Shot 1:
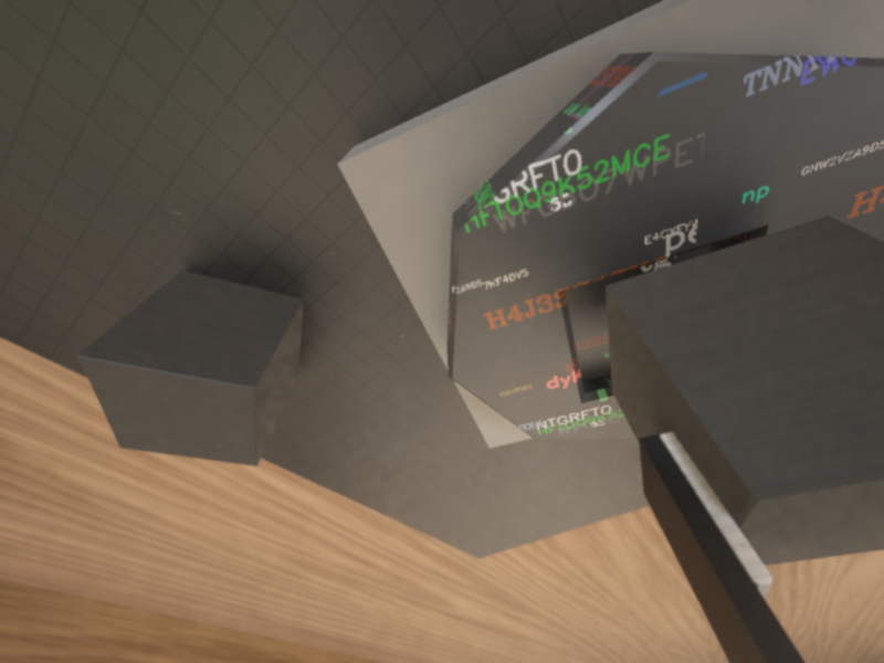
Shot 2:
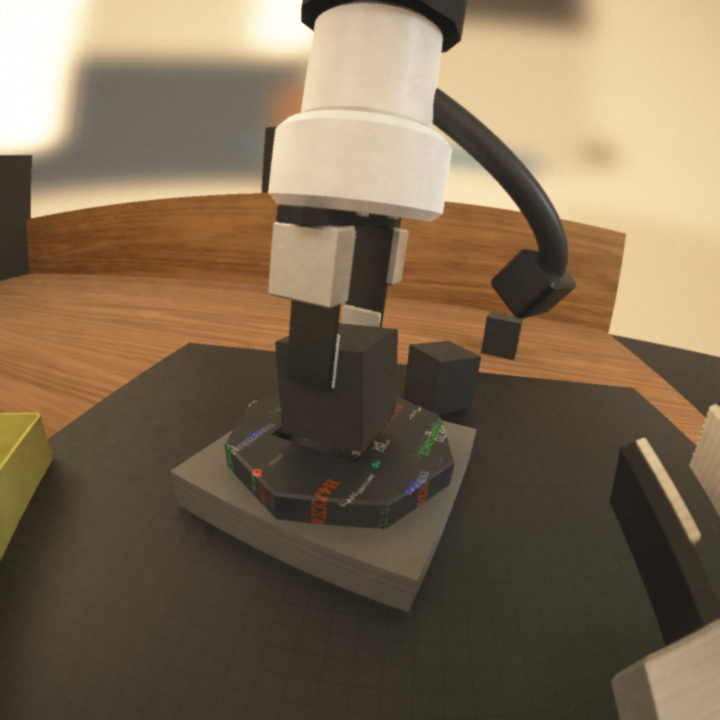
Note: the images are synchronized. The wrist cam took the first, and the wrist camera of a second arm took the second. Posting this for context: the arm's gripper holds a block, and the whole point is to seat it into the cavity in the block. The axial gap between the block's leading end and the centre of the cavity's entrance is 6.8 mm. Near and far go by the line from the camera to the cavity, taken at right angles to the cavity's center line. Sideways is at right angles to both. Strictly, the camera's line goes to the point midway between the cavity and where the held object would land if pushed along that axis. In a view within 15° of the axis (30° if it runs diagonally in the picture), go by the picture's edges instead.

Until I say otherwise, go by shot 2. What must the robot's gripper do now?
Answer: Tilt the block's rear end 4° to the right and 2° nearer to the camera, pivoting on its leading end. Move the block 3.7 mm to the left and 8.1 mm further from the camera. Then slide it straight in.

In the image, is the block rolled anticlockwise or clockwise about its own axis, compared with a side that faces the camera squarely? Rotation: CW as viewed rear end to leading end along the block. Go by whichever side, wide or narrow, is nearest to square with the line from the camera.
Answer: Clockwise
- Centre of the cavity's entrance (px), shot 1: (656, 331)
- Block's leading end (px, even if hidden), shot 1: (696, 321)
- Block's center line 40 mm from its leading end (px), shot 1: (851, 490)
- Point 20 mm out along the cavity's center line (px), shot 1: (702, 386)
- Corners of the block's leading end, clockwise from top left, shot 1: (606, 285), (822, 217), (768, 351), (613, 389)
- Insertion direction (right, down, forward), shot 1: [-0.02, -0.62, 0.79]
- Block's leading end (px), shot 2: (341, 423)
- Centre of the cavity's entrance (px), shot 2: (333, 427)
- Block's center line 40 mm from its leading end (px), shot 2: (339, 344)
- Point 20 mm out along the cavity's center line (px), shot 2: (335, 391)
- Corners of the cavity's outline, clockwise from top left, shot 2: (276, 433), (318, 401), (387, 420), (353, 459)
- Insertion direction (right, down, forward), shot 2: [-0.07, 0.93, 0.35]
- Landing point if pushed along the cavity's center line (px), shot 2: (340, 435)
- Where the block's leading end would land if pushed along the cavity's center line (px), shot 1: (679, 306)
